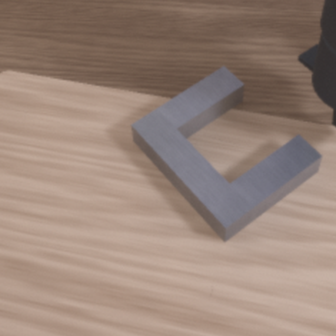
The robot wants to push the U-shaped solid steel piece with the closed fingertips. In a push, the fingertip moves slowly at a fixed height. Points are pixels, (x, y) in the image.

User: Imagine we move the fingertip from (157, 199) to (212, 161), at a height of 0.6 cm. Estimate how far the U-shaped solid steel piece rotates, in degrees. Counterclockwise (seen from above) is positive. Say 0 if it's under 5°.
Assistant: 0

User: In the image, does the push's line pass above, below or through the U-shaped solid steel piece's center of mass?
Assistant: Through it

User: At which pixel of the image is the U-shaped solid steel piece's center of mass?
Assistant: (215, 154)
